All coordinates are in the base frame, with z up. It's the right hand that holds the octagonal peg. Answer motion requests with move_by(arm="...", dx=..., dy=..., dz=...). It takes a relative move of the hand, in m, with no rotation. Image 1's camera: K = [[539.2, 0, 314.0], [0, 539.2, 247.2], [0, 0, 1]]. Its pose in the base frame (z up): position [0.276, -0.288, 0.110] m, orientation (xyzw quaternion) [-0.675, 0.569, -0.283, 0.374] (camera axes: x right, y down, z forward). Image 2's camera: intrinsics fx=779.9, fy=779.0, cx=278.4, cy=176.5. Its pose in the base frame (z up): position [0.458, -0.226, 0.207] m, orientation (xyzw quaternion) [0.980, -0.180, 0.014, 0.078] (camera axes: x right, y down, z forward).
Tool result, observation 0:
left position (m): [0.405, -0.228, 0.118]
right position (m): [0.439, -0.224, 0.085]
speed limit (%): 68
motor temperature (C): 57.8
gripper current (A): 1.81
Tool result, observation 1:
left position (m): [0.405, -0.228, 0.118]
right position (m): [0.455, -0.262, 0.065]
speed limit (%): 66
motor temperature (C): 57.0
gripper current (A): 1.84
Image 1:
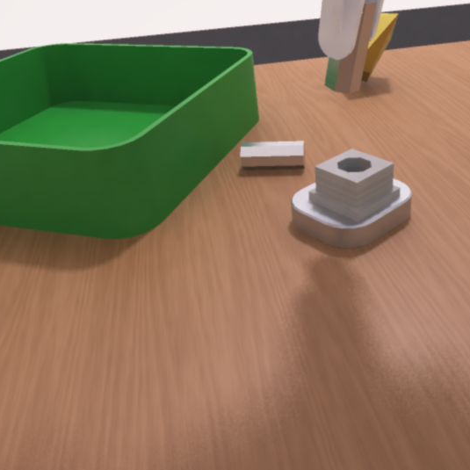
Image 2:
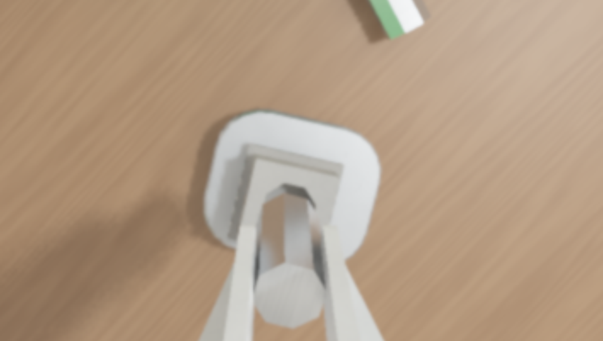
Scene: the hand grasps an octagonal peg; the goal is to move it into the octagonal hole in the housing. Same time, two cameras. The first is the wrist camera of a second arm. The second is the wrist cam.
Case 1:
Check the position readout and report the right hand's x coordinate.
0.455 m
